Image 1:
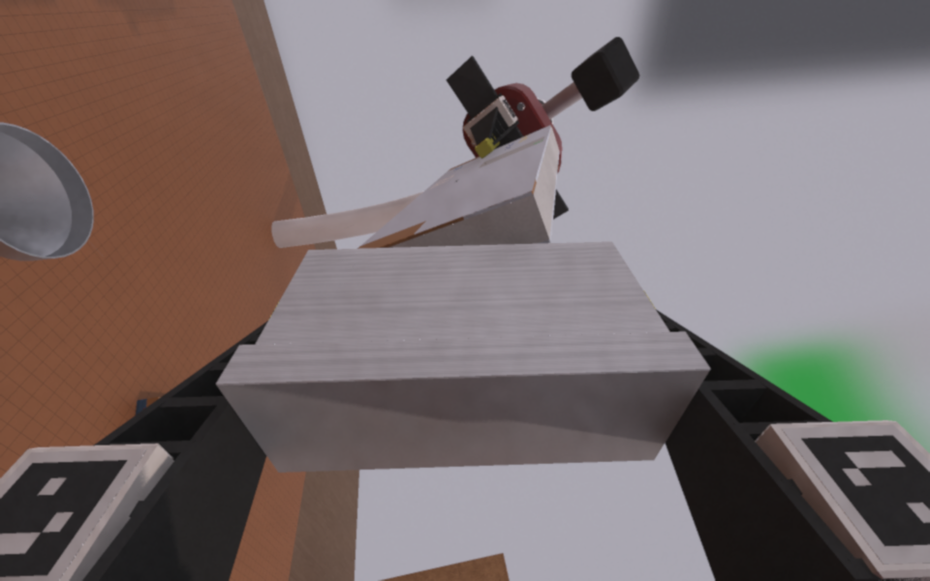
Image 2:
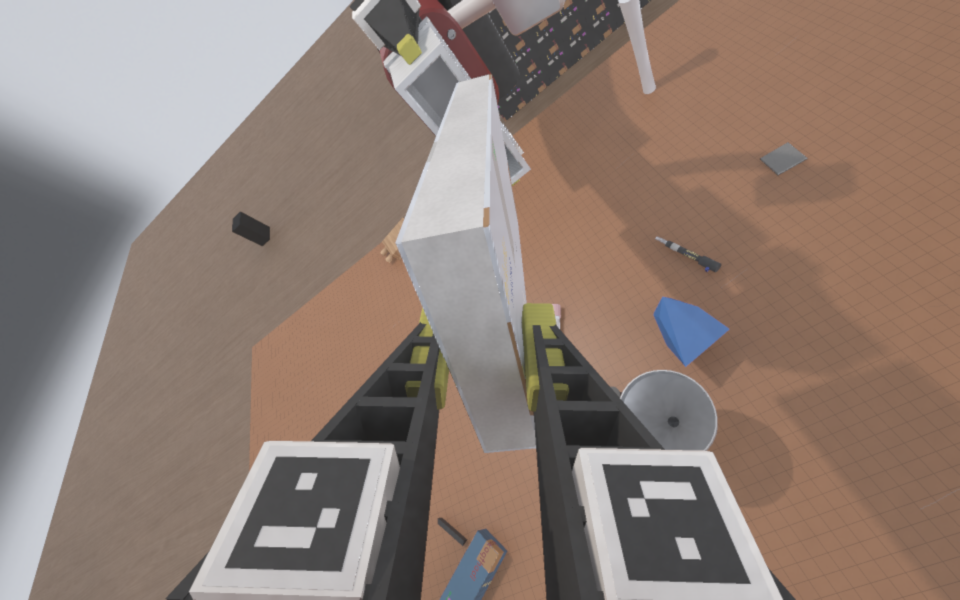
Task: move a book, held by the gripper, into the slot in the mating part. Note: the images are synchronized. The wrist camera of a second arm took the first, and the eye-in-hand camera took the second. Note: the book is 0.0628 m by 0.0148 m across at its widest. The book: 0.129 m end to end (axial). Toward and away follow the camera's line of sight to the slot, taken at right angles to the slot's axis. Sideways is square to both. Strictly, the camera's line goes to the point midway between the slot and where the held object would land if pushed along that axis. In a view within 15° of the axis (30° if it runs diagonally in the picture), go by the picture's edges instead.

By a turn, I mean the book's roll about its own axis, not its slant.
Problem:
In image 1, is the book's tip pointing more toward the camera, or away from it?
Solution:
Toward
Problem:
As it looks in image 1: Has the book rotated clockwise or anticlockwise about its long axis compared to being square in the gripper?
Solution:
Clockwise
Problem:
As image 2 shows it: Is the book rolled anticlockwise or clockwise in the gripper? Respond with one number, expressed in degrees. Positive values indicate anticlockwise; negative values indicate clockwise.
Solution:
13
